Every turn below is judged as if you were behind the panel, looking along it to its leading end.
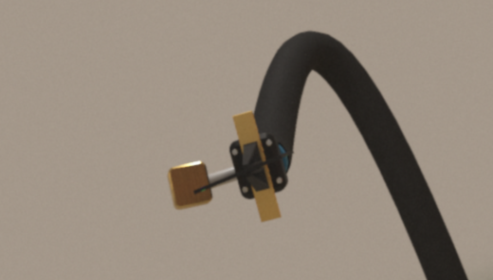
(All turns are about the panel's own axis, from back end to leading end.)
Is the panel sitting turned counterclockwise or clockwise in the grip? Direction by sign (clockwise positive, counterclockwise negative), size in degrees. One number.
+7
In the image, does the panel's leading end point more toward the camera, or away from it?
toward
